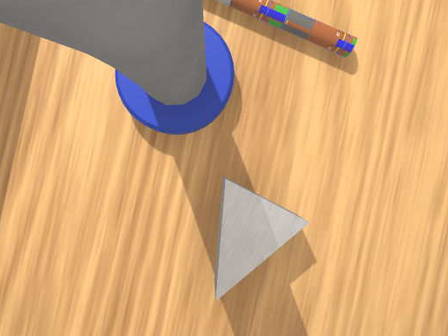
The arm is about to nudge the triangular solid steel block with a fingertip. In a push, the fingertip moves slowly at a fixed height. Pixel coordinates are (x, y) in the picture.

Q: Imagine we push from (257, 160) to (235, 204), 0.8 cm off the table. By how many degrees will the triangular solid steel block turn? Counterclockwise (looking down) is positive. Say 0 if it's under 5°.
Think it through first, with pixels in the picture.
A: In the picture, it goes mostly down.
The center of mass is at (247, 228).
The push's line passes left of the center of mass.
Pushing down, left of the center of mass, turns it counterclockwise.
Answer: 19
